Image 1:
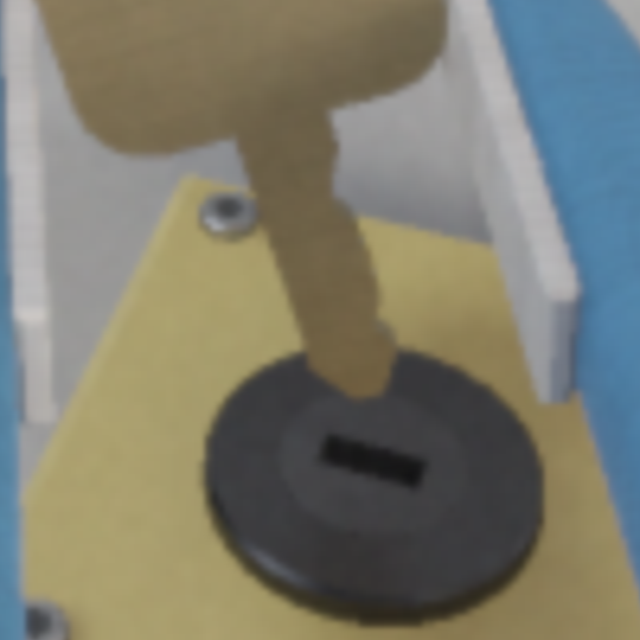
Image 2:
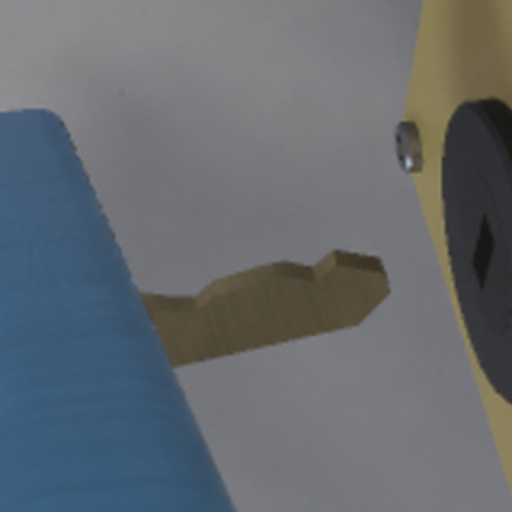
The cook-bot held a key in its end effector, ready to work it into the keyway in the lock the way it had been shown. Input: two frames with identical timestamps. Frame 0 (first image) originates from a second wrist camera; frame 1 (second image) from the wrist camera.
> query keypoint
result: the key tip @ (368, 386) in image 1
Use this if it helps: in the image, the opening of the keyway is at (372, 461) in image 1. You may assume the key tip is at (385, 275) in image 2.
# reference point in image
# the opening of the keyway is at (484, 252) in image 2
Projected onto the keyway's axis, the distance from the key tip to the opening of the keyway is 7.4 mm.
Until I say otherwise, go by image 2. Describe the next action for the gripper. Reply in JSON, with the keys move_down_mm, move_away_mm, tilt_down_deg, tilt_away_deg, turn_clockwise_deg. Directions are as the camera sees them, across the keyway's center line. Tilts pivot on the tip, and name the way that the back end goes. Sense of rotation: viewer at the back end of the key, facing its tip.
{"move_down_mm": -0.9, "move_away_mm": 0.5, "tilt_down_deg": -7, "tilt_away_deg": -16, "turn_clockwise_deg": 23}
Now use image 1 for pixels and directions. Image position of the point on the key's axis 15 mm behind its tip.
(303, 188)
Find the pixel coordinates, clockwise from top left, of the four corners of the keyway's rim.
(326, 433), (428, 460), (418, 490), (315, 462)
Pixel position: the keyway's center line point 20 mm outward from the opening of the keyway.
(376, 220)
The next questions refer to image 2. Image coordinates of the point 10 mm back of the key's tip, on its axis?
(251, 307)
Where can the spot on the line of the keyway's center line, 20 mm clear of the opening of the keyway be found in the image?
(209, 280)
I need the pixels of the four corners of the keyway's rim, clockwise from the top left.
(485, 210), (495, 241), (482, 292), (472, 262)
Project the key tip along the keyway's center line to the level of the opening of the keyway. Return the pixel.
(487, 264)
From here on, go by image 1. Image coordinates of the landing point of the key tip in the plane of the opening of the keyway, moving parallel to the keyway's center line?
(366, 472)
